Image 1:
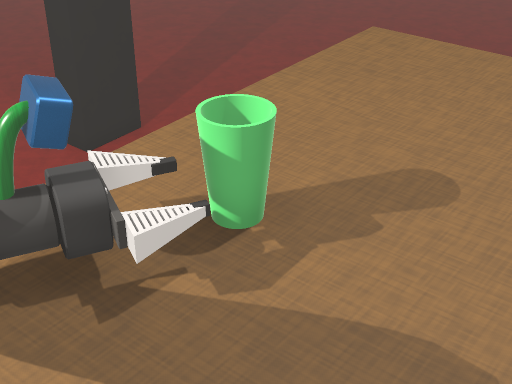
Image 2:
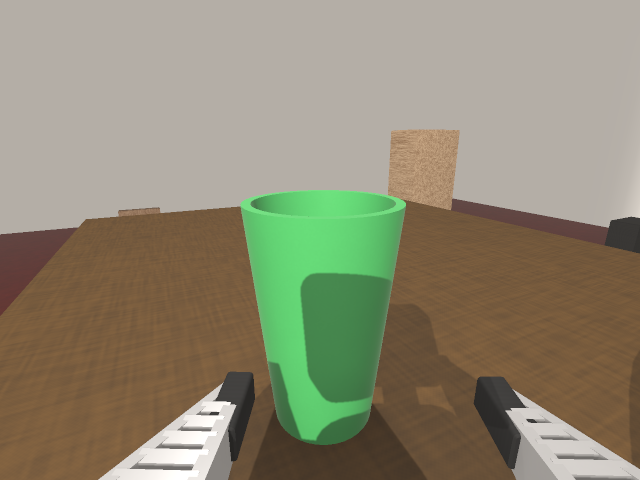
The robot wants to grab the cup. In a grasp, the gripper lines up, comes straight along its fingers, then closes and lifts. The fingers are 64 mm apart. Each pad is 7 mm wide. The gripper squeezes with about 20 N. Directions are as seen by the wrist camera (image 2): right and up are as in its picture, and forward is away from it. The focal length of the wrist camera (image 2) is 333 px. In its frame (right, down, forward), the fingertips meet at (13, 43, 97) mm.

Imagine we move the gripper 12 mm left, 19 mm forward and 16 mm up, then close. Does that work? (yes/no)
no
